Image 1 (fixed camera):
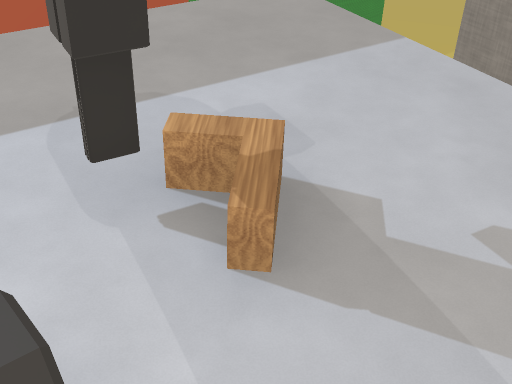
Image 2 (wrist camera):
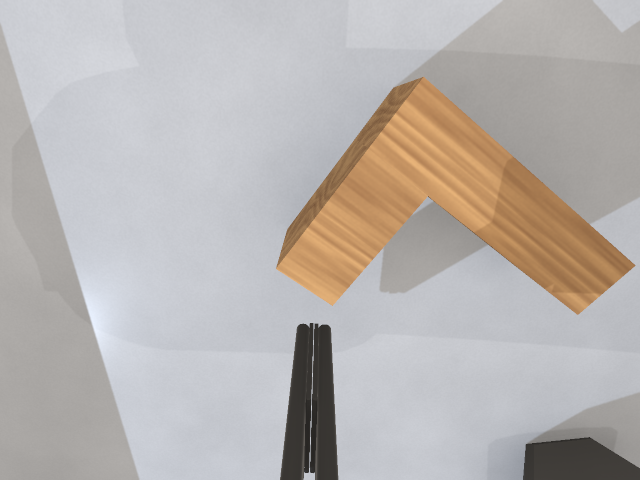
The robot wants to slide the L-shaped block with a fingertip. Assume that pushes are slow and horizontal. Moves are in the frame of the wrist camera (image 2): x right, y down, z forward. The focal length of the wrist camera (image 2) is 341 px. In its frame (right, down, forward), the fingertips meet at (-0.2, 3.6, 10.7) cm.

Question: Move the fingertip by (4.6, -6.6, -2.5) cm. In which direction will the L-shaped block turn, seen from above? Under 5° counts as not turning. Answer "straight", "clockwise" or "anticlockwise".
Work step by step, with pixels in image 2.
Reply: The push goes from (313, 354) to (499, 115).
In image 2, it goes mostly up.
The center of mass is at (434, 202). Projected to the push's height, it's at (443, 209).
The push's line passes left of the center of mass.
Pushing up, left of the center of mass, turns it clockwise.
Answer: clockwise
